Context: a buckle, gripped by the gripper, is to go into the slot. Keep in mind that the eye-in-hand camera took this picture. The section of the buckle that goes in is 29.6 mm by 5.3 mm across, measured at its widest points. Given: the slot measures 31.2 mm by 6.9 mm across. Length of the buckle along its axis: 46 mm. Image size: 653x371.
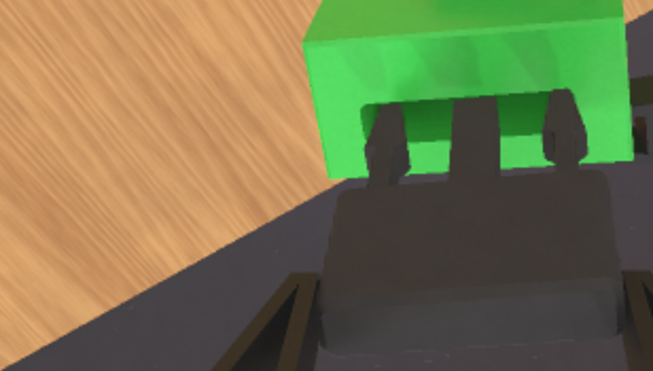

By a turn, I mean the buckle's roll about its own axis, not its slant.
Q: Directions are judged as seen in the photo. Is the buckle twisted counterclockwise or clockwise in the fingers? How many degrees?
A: counterclockwise, 6 deg
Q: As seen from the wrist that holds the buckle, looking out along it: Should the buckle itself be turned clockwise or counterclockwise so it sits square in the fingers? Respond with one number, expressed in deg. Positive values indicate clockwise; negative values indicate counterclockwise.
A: 6
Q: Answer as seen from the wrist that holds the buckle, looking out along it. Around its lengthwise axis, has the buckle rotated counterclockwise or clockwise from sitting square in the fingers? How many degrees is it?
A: counterclockwise, 6 deg
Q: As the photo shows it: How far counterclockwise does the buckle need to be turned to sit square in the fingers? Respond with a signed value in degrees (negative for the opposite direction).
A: -6
